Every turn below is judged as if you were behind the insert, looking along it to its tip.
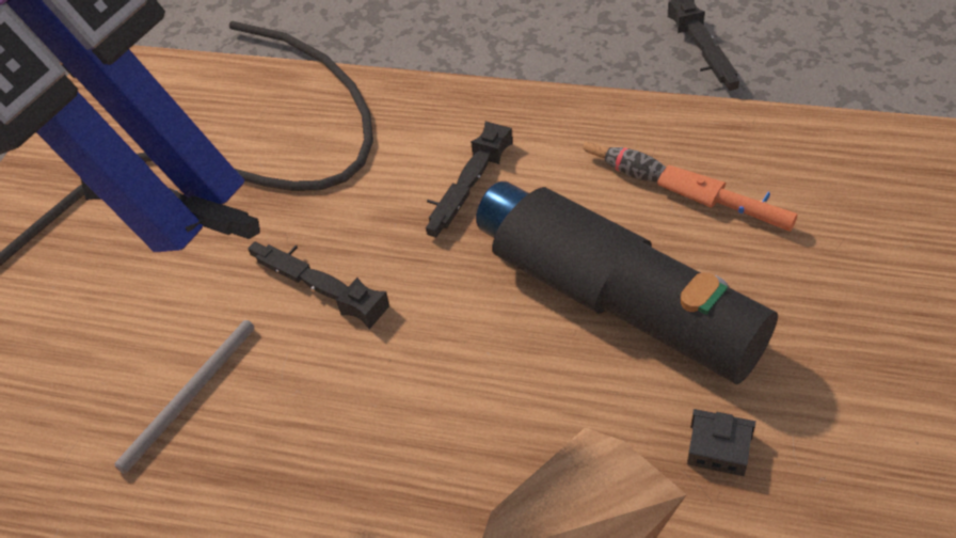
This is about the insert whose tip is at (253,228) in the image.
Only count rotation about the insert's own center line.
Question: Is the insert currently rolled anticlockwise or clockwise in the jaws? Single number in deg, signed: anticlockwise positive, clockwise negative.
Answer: 21

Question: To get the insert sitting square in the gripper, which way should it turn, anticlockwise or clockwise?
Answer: Clockwise
